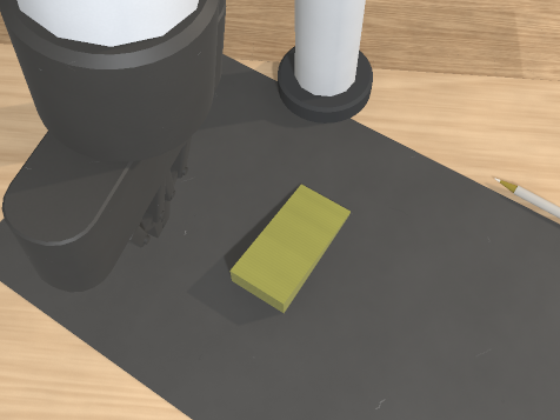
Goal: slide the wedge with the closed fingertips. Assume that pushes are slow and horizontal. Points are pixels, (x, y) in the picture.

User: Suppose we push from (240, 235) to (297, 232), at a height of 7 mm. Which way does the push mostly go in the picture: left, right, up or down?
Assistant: right

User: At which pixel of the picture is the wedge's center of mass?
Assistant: (284, 254)

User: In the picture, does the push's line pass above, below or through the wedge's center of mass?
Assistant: Above it

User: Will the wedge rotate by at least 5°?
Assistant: Yes
